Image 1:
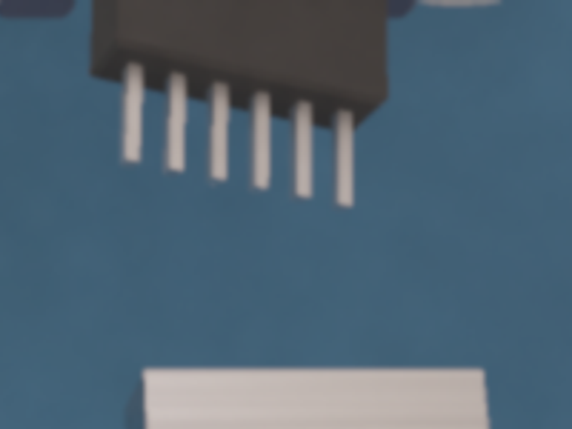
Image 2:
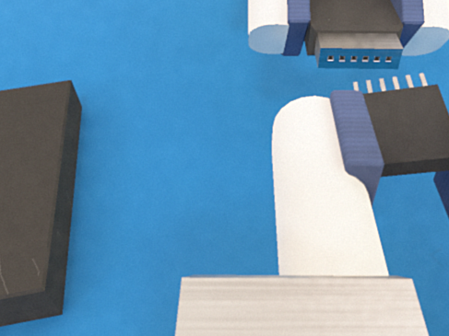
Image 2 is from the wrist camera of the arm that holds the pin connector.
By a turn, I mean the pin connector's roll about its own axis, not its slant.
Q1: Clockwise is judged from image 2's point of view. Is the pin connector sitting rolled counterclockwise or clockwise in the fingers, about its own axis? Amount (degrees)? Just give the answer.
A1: Counterclockwise, 13°

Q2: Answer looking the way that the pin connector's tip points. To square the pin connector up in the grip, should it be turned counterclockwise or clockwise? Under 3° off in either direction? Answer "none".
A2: Clockwise

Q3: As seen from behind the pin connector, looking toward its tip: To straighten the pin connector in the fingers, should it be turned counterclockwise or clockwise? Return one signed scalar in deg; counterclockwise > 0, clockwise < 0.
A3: -13
